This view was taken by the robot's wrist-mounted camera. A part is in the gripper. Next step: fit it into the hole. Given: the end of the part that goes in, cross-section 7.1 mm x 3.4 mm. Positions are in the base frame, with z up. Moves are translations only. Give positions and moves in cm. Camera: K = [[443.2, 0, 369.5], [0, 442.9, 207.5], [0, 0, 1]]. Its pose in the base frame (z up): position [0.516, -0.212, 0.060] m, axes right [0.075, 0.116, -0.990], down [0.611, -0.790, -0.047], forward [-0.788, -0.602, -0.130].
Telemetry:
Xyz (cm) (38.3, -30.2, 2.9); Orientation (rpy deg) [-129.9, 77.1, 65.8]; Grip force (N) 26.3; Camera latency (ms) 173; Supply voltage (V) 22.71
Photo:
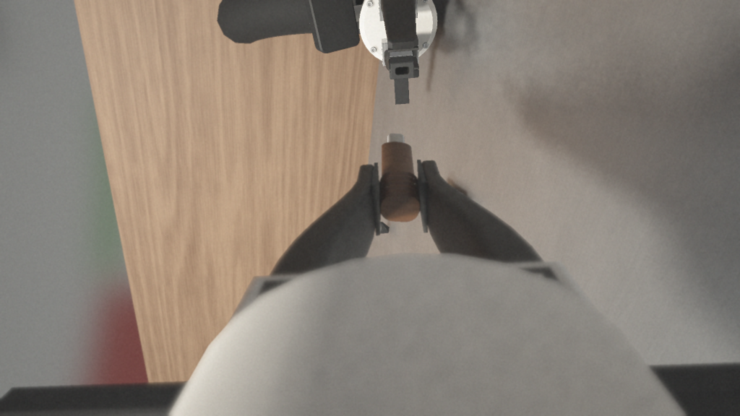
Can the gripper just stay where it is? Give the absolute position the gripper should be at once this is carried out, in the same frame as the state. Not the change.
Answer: (38.3, -30.2, 2.9)
